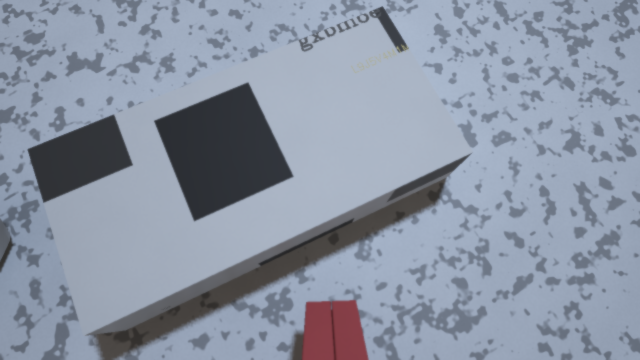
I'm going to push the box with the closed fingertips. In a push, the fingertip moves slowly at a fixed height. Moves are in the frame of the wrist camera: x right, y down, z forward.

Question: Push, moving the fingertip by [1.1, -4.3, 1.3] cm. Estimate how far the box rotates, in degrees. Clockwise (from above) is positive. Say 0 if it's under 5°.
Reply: -17

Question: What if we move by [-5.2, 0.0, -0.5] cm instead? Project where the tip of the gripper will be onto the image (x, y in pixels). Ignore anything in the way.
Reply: [140, 323]

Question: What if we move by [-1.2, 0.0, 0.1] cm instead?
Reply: [289, 315]
